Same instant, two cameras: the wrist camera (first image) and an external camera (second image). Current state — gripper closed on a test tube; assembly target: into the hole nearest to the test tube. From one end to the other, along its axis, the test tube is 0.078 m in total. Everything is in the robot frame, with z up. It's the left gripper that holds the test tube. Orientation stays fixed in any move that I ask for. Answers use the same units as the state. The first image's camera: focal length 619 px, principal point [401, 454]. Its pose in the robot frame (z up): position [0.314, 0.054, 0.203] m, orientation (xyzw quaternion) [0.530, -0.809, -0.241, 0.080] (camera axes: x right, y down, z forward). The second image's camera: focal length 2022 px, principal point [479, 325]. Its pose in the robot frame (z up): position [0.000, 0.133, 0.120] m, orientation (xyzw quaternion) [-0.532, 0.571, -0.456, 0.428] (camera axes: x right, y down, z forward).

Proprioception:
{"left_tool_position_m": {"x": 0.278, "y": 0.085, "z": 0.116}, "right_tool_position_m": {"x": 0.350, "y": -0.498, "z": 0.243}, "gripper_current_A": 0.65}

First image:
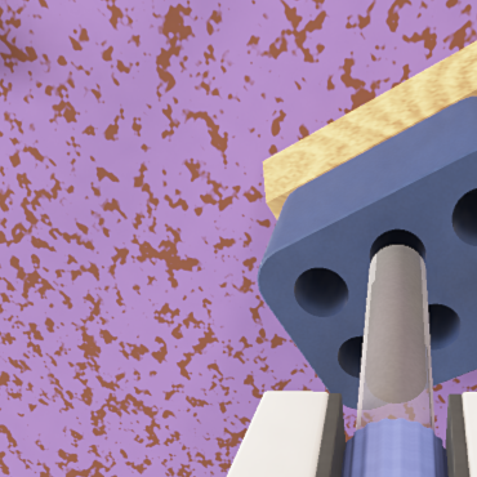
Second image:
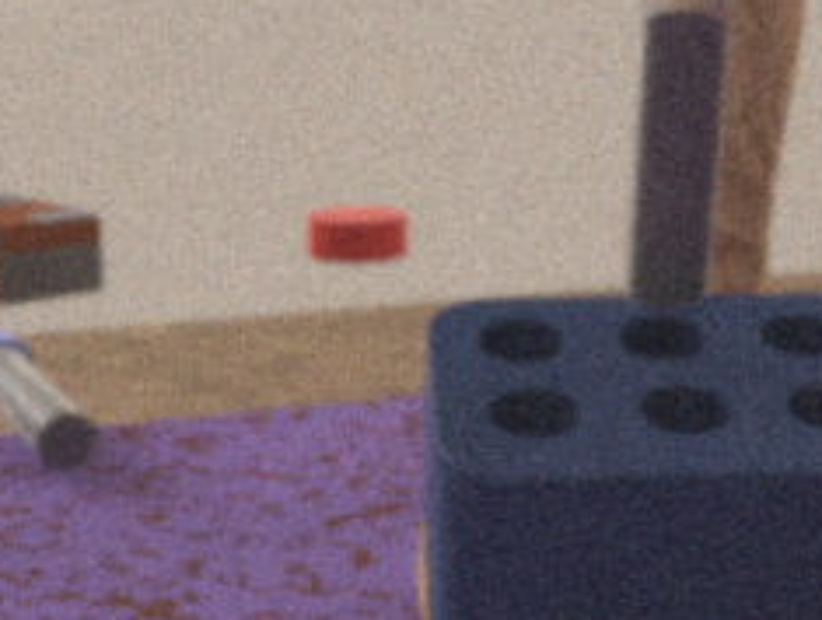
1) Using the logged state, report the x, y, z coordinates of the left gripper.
{"x": 0.278, "y": 0.085, "z": 0.116}

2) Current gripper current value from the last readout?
0.65 A
